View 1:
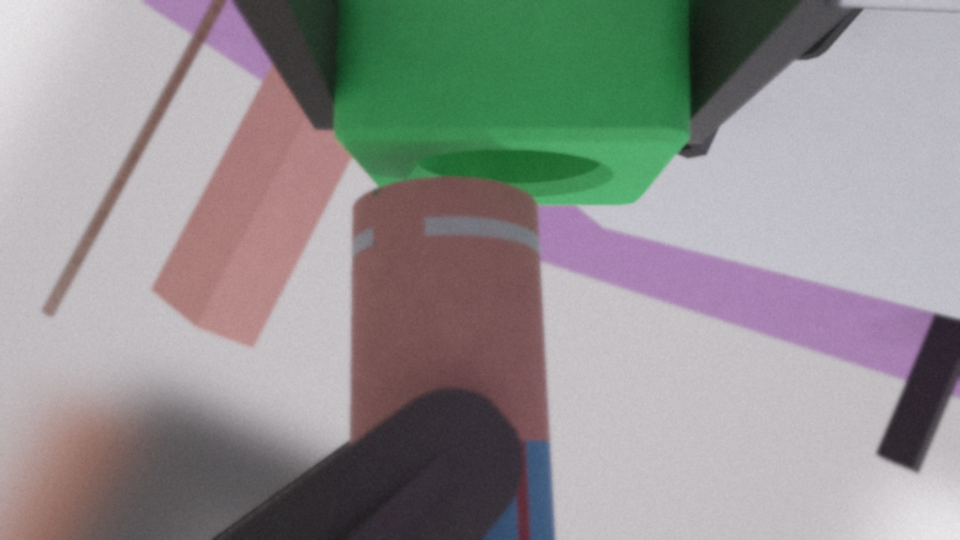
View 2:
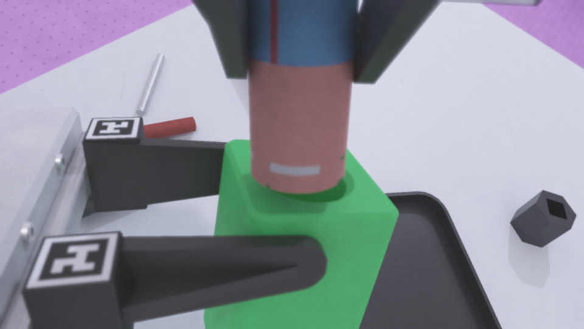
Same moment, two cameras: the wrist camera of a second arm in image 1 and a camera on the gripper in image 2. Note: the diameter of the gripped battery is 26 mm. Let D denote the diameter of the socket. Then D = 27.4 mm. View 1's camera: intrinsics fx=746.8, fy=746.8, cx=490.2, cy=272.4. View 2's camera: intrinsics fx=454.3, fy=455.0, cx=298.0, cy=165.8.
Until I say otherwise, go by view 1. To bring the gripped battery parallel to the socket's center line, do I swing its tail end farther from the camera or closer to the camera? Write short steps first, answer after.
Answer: If it were straight, the gripped battery would be seen about 80° from end-on
It's seen about 71° from end-on
Its tail end leans 80 - 71 = 9° closer to the camera, so its leading end points farther from the camera
So: Farther

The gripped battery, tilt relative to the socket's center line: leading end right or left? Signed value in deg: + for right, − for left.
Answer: -3

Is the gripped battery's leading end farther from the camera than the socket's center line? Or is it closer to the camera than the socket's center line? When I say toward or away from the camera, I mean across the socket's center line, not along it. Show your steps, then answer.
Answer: View 1: leading end at (445,208), socket at (507,176)
View 2: leading end at (297,170), socket at (303,173)
Let g be the gap along the axis, d the offset away from view 1's camera, and s the offset to the right in view 1
s ≈ -8.9 mm
In view 1 it looks 4.6 mm out along the axis: 0.97 g + 0.22 d + 0.01 s = 4.6
In view 2 it looks -1.9 mm across the axis (right is positive): 0.94 d - 0.35 s = -1.9
Solving: g = 6.0 mm, d = -5.3 mm
So: Closer

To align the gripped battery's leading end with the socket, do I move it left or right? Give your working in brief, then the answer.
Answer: Leading end at (445,208), socket at (507,176)
Gap along the axis ≈ 6.0 mm
Pushed straight in, it lands at (446,167)
Its miss has a component of 61.5 px left
Scale that way ≈ 6.88 px/mm
Offset = 61.5 / 6.88 = 8.9 mm
So: Right
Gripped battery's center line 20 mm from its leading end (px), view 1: (448,349)
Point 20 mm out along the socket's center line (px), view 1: (506,310)
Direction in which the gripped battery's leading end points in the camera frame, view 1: [-0.04, -0.97, 0.25]
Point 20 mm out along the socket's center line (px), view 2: (317,112)
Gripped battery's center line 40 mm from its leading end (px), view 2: (302,20)
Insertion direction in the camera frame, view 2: [-0.19, 0.87, 0.46]
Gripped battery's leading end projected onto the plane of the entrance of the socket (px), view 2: (293,188)
